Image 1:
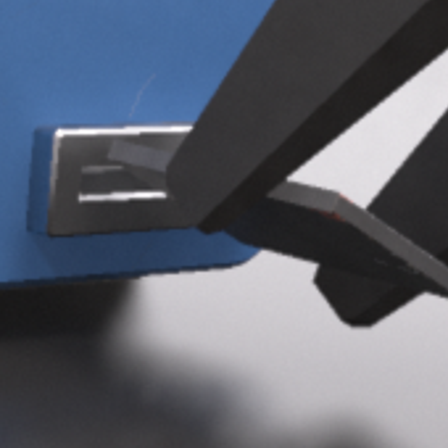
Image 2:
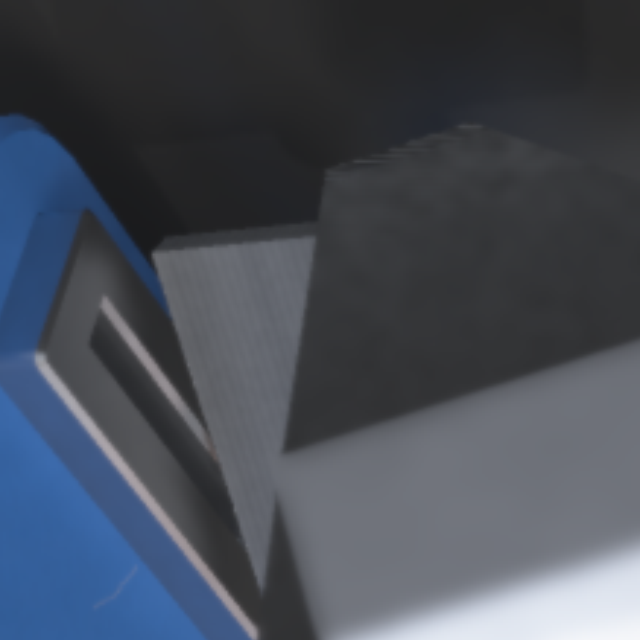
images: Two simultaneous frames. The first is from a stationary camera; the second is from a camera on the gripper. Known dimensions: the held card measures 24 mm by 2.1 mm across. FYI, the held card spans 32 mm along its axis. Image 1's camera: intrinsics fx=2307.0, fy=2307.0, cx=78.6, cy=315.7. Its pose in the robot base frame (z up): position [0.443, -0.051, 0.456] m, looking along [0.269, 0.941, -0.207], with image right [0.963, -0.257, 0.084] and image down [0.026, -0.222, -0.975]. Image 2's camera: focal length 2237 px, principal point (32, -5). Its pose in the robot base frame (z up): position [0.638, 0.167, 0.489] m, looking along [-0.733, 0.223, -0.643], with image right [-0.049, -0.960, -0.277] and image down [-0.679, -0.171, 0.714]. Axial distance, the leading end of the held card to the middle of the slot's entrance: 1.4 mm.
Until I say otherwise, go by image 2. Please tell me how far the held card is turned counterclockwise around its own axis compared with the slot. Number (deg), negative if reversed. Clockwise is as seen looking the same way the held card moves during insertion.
-26
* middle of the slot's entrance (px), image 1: (169, 179)
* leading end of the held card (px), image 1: (180, 193)
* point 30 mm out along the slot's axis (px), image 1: (377, 230)
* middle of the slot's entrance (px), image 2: (191, 445)
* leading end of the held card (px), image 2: (213, 422)
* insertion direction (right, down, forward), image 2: [-0.84, 0.15, 0.52]
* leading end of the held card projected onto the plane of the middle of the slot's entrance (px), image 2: (192, 423)
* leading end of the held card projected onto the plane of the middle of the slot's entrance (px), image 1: (171, 191)
